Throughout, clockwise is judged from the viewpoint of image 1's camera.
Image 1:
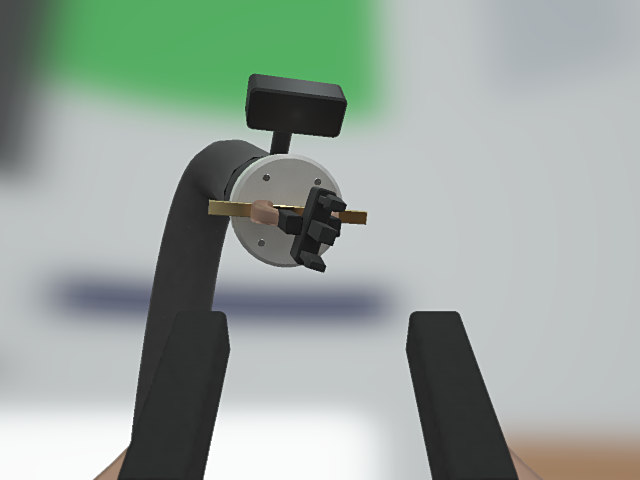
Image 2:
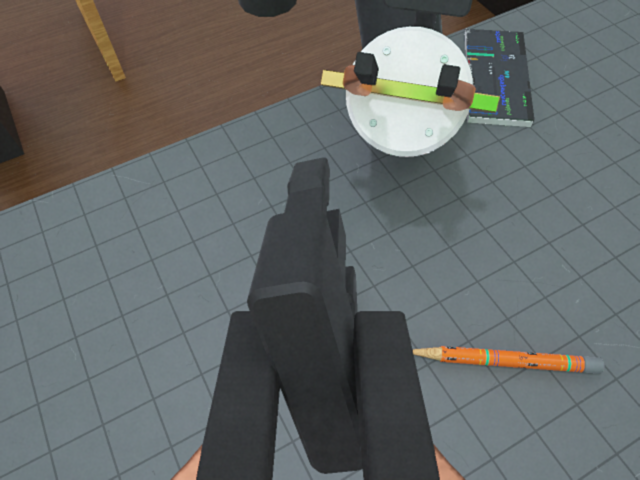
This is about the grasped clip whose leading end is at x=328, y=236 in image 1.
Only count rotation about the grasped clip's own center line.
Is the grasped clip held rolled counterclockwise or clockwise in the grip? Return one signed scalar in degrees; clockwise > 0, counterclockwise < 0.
14
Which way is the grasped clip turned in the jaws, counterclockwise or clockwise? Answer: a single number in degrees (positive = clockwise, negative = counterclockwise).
14
